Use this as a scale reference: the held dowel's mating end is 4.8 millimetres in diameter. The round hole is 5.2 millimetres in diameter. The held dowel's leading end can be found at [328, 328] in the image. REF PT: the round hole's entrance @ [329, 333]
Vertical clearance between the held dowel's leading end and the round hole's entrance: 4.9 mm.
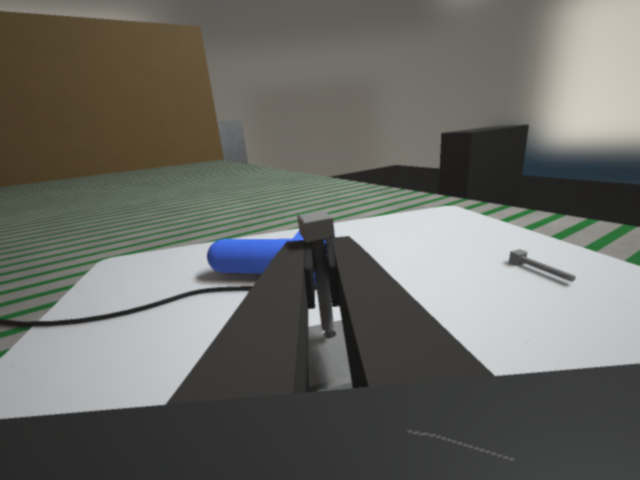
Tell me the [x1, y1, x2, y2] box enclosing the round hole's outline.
[322, 329, 335, 337]
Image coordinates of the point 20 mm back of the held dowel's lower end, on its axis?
[322, 280]
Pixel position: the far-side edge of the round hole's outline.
[328, 329]
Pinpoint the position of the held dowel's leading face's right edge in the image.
[333, 327]
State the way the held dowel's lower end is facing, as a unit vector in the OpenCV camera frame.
[0.11, 0.93, 0.34]
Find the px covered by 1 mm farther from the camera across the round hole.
1.6
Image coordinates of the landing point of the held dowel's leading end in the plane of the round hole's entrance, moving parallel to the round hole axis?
[328, 339]
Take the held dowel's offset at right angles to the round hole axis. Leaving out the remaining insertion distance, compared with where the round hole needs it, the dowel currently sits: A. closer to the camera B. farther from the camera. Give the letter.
A
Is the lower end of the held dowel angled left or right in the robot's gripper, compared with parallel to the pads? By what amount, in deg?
2.0° right
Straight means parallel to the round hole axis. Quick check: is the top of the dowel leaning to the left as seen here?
Yes.
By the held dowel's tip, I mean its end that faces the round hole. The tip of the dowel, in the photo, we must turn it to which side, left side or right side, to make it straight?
left
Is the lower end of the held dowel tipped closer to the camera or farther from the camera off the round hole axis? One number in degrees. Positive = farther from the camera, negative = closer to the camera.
+0.1
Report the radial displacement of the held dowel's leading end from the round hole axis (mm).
3.4
